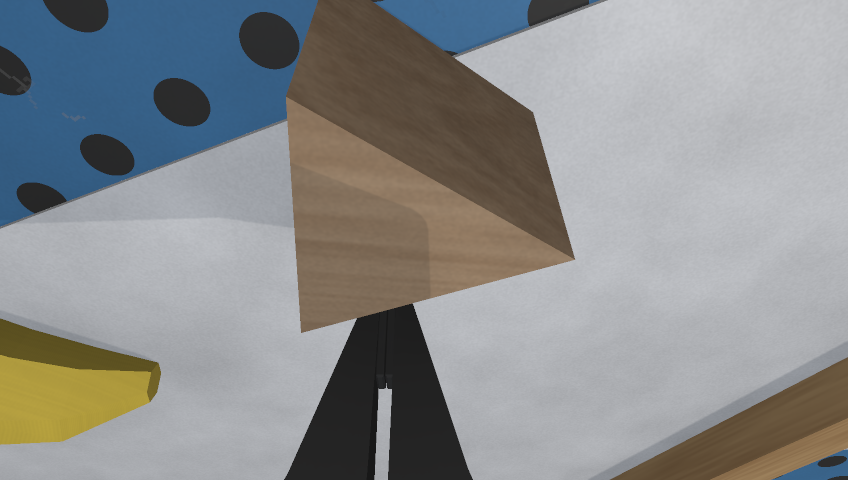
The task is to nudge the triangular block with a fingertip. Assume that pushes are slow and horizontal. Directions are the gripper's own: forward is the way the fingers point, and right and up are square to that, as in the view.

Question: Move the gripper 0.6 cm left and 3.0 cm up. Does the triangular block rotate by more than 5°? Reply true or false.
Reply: true
